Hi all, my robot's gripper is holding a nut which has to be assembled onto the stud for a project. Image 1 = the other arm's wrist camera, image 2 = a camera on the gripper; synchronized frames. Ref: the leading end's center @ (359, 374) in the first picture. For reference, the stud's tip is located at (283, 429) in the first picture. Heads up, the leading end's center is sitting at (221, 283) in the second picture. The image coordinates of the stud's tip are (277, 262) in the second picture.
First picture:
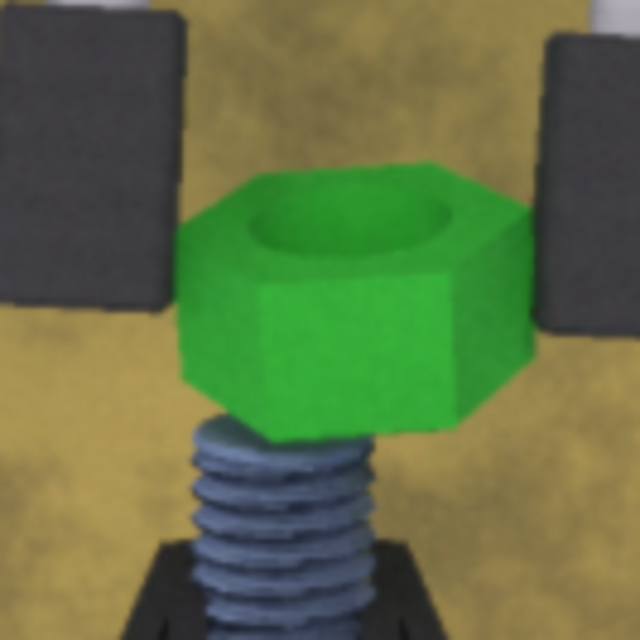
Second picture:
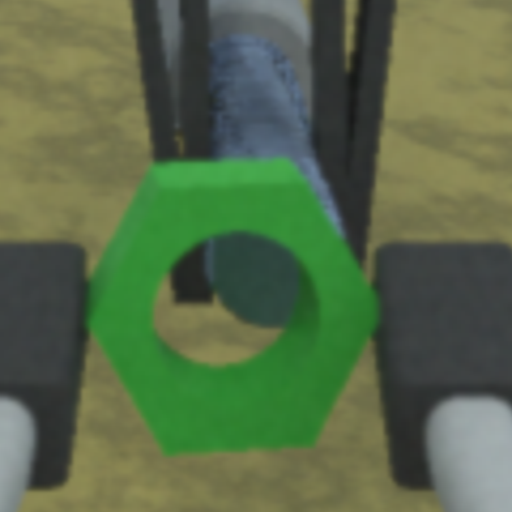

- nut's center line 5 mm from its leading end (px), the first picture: (353, 285)
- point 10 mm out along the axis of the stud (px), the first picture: (283, 239)
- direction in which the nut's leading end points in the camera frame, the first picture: [0.07, 0.87, 0.49]
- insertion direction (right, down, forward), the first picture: [0.00, 0.94, 0.34]
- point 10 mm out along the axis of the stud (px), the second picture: (289, 327)
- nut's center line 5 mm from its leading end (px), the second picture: (230, 302)
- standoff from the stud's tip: 0.0029 m
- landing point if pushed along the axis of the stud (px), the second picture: (219, 265)
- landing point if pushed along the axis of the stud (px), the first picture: (358, 428)
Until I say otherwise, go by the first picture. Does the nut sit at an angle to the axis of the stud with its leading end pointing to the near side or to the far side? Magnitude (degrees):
far side, 9.6°
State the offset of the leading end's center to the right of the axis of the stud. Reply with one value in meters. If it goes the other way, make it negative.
0.0040
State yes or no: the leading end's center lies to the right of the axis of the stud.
yes
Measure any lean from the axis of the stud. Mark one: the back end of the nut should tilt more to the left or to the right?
right
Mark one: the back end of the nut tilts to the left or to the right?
left
